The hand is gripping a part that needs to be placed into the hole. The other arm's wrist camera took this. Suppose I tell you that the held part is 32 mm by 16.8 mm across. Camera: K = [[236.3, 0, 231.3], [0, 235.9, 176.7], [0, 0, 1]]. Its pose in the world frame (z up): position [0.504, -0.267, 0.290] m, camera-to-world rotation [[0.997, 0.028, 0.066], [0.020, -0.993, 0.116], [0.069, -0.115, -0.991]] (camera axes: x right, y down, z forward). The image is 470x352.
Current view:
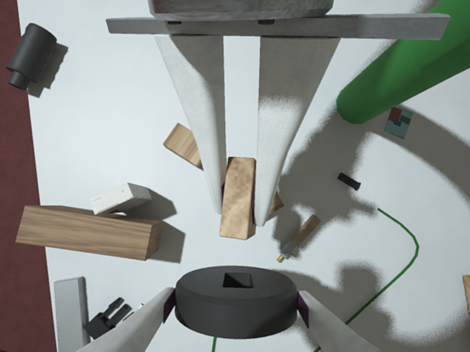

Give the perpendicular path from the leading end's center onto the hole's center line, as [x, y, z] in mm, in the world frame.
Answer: [0.6, -0.1, -5.8]
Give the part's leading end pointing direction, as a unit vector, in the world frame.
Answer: [-0.09, -1.00, 0.00]
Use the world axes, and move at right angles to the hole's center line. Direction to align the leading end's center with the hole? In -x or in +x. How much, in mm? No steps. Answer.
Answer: 0.6 mm +x
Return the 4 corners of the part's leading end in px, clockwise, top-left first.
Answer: (220, 236), (232, 232), (254, 235), (245, 240)
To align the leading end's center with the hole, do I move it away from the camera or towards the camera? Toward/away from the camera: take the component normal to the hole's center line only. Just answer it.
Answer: Away
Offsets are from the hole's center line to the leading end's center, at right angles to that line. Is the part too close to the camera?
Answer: Yes.
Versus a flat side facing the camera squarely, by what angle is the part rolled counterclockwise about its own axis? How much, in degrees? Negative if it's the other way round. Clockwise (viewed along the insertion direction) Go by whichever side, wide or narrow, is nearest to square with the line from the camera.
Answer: -12
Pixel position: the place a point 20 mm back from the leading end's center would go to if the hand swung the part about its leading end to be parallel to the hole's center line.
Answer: (239, 204)
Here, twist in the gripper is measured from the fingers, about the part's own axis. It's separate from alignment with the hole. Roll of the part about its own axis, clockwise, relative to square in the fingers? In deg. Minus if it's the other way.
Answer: -5
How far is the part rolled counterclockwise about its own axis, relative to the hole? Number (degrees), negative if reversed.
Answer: -13
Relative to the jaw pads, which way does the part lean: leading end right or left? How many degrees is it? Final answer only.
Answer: 10° right
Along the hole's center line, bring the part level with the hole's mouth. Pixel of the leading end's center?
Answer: (237, 282)
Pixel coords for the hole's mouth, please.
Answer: (238, 279)
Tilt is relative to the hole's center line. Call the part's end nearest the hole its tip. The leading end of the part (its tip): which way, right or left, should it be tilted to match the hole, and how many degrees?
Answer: Right, 5°
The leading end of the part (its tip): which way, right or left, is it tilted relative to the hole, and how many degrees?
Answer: Left, 5°
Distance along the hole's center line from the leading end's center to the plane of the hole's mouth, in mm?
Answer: 27.9 mm
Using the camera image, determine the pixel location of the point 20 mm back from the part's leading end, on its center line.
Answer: (241, 204)
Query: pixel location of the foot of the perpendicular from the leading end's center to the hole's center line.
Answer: (238, 234)
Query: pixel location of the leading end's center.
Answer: (238, 235)
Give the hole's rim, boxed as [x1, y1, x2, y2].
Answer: [222, 272, 254, 288]
